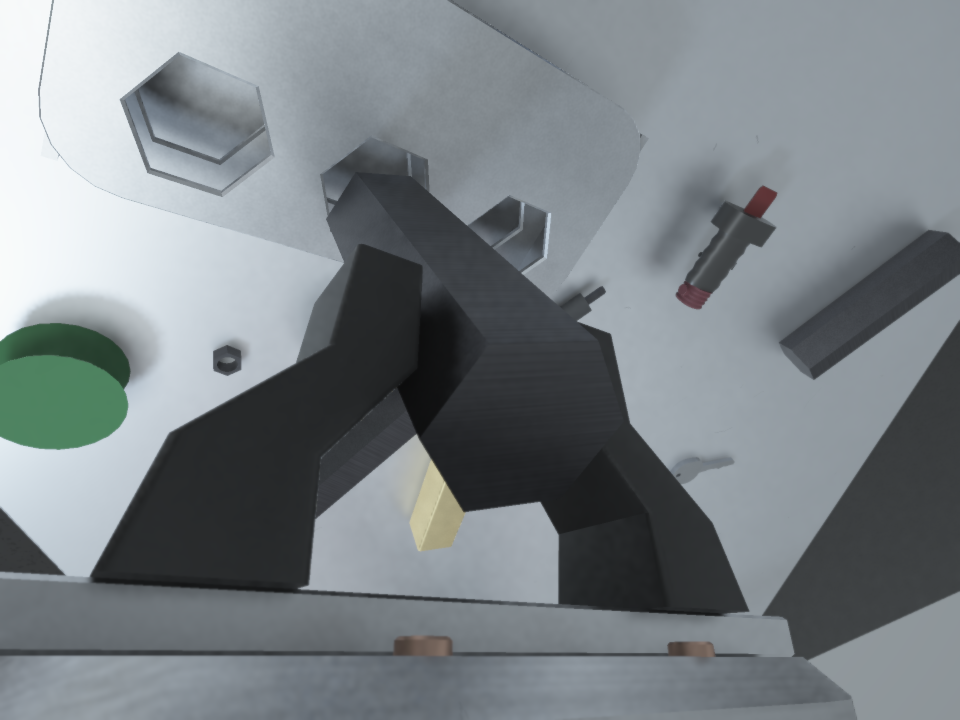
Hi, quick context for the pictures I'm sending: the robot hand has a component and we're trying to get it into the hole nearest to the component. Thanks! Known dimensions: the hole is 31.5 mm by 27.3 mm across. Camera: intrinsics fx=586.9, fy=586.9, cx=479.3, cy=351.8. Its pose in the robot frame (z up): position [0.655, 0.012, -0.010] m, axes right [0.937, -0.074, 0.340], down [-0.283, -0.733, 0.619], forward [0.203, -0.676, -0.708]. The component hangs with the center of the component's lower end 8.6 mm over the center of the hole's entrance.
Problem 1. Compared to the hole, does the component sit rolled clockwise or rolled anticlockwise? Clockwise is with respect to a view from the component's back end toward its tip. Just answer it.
anticlockwise

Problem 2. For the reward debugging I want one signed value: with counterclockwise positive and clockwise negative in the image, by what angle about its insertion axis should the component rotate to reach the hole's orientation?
-18°

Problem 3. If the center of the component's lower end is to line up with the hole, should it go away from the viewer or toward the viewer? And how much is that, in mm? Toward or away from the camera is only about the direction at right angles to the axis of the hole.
2 mm toward

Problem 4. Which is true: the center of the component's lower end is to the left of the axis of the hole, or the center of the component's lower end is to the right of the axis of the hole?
left

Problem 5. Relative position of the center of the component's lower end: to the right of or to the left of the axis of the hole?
left

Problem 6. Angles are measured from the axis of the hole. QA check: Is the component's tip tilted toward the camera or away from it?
The tip is tilted 11° away from the camera.

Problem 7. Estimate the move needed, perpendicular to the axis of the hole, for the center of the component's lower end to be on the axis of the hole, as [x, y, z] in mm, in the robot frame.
[1.9, 2.9, 0.0]

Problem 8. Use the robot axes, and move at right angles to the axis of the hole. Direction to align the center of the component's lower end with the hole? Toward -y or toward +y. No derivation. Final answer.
+y

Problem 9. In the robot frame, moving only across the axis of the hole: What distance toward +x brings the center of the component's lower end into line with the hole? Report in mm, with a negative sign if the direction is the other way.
2
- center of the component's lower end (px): [380, 221]
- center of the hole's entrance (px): [378, 195]
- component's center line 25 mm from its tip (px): [401, 250]
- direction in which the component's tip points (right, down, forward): [-0.33, -0.45, 0.83]
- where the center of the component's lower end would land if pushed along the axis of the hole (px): [373, 207]
